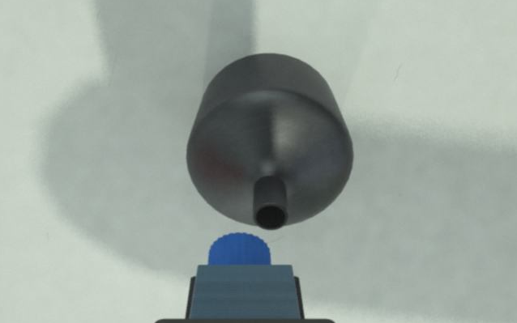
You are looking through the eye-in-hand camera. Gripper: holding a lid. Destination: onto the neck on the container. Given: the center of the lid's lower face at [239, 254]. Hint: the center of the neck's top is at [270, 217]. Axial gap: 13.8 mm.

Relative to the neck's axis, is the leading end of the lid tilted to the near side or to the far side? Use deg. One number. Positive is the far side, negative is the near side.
-3
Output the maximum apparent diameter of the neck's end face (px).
36 px
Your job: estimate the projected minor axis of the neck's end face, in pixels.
28 px
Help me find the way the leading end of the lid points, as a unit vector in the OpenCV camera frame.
[0.00, -0.51, 0.86]
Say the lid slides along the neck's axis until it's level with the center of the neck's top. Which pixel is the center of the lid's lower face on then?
[242, 215]
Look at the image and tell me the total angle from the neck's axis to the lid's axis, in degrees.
4°
